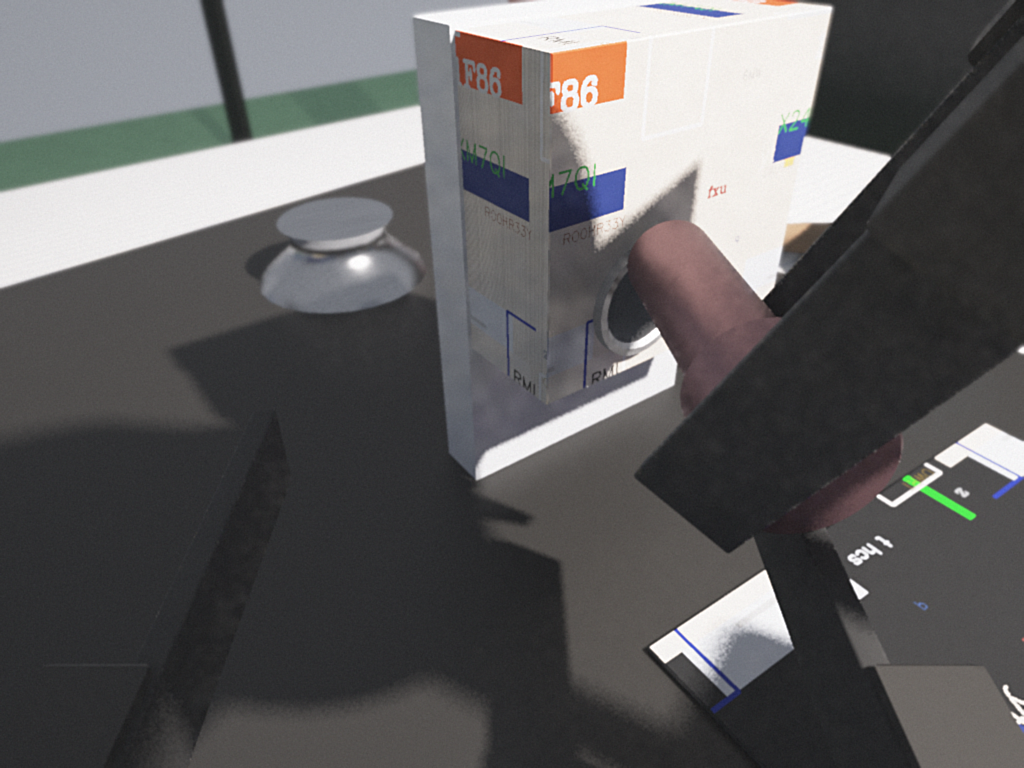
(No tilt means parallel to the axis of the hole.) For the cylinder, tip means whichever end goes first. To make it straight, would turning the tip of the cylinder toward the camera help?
Yes
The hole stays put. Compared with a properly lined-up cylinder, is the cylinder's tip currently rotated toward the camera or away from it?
The tip is rotated 23° away from the camera.
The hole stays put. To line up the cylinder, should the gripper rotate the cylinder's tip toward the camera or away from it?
Rotate the tip 23° toward the camera.
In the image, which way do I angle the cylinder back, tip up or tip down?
Tip down
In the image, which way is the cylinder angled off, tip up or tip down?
Tip up
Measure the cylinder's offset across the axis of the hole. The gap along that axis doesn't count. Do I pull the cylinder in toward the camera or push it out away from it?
Push it out away from the camera, 7.0 mm.
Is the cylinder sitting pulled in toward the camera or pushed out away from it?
Pulled in toward the camera, 7.0 mm.
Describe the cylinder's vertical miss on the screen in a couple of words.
Too far up
